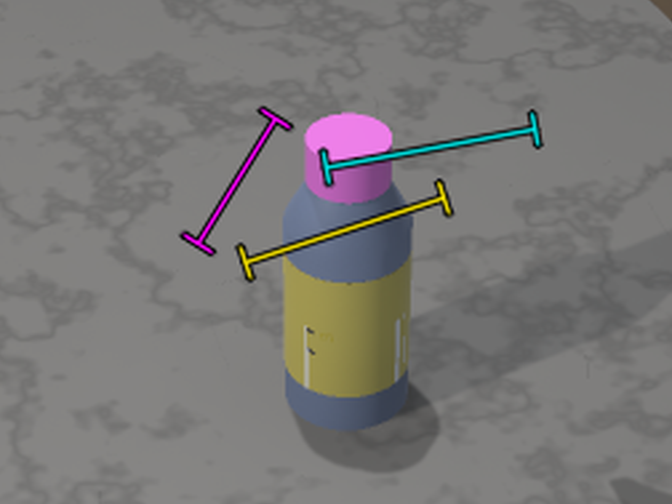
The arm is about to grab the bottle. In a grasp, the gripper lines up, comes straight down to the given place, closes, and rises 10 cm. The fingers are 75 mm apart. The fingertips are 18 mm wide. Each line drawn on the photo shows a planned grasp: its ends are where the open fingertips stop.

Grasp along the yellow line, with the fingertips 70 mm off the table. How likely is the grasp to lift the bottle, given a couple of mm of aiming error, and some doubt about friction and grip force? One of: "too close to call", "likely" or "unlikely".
likely
